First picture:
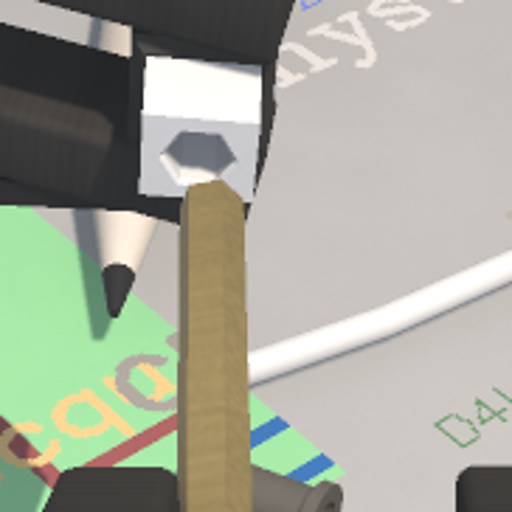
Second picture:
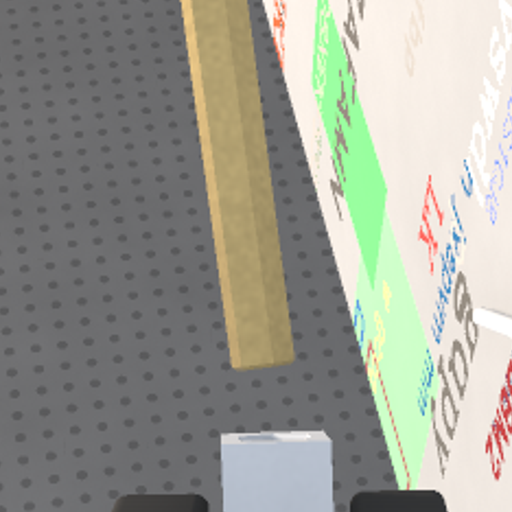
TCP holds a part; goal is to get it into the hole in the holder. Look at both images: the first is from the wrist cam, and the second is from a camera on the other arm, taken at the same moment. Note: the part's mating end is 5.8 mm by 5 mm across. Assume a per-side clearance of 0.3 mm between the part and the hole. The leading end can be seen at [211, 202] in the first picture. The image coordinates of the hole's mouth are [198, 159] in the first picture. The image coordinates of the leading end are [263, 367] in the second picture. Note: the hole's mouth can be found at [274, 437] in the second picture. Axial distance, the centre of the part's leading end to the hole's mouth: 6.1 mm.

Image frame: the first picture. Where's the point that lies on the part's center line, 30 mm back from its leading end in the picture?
[213, 442]

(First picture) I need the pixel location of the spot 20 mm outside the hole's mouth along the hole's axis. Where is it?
[192, 321]

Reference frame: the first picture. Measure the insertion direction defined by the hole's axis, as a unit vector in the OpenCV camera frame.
[-0.03, -0.80, 0.60]

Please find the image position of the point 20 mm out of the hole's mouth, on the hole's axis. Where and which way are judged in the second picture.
[265, 206]

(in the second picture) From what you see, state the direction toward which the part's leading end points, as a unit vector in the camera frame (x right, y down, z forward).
[0.13, 0.98, 0.15]

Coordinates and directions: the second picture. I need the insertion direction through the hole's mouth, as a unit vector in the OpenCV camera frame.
[0.03, 0.99, 0.16]

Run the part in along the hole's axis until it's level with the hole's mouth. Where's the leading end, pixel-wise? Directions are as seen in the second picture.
[266, 436]

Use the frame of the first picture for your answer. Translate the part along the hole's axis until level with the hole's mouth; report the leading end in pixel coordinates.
[213, 155]

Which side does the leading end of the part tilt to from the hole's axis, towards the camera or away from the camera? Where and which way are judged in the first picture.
away

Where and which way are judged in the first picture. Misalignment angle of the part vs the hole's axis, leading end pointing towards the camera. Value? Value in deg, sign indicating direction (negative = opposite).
-6

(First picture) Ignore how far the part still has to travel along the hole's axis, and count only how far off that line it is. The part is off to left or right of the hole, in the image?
Right

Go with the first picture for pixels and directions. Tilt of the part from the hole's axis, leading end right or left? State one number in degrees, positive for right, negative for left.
-1

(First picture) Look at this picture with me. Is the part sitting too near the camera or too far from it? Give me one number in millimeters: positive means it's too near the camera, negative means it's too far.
+1 mm

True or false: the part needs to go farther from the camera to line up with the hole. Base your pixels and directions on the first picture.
True

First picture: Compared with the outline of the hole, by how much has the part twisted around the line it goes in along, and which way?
Anticlockwise, 17°.

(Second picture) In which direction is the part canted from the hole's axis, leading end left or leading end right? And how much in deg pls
right, 6 degrees

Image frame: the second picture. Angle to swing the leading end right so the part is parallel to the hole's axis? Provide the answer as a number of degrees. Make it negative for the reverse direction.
-6
